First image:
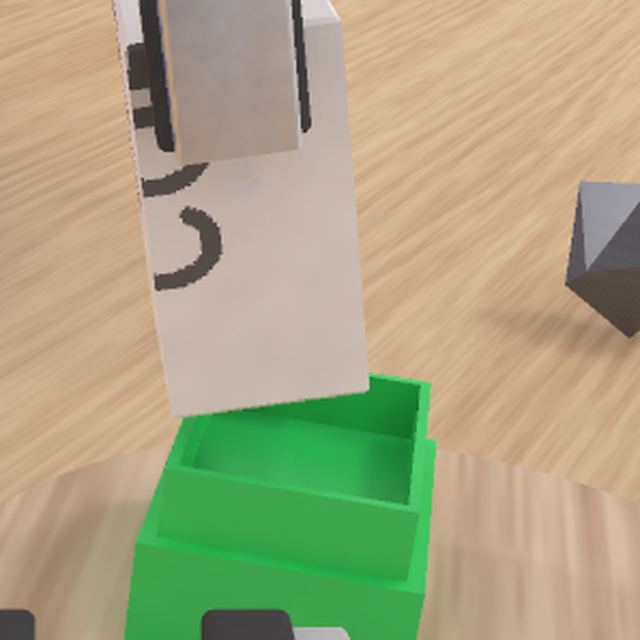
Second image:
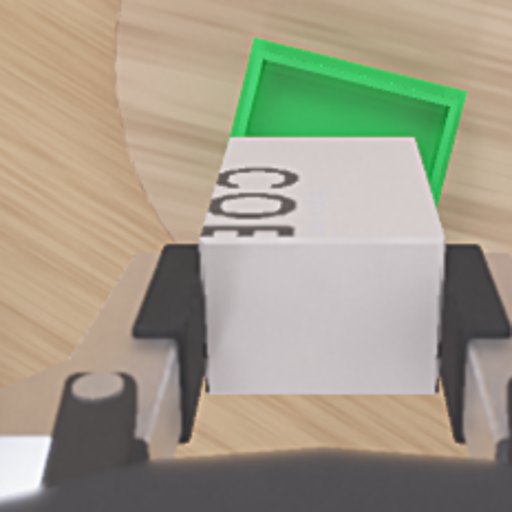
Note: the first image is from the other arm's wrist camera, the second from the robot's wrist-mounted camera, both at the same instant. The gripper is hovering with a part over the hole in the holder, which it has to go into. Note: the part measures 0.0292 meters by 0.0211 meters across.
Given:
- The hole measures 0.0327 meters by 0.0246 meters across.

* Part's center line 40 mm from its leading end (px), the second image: [322, 314]
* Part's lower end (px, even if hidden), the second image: [322, 198]
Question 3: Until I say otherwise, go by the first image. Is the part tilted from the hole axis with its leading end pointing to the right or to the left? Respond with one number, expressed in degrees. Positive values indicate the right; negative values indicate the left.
12
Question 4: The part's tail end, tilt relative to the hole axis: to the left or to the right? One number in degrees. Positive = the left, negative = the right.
12
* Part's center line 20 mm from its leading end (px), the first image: [237, 184]
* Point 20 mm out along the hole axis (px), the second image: [336, 164]
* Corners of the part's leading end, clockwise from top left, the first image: [157, 310], [323, 287], [364, 392], [177, 418]
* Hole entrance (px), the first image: [307, 422]
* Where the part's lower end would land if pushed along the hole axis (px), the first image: [245, 409]
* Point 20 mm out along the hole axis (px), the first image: [332, 259]
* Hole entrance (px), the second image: [338, 153]
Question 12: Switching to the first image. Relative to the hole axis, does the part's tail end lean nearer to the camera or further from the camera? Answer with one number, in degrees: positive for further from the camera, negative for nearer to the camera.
-4
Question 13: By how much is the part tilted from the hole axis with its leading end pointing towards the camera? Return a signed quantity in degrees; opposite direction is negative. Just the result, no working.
-4
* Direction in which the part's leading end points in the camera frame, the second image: [0.00, -0.28, 0.96]
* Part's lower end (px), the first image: [254, 349]
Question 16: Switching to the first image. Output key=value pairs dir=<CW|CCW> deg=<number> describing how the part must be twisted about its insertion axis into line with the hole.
dir=CW deg=14
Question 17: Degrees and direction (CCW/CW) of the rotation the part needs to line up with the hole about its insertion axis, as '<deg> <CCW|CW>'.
14 CW
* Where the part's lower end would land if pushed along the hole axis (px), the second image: [323, 192]
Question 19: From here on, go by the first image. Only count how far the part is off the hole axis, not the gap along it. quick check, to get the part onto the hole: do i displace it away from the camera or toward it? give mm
toward the camera, 1.2 mm
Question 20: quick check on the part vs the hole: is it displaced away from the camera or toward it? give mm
away from the camera, 1.2 mm
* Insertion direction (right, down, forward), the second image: [0.03, -0.05, 1.00]
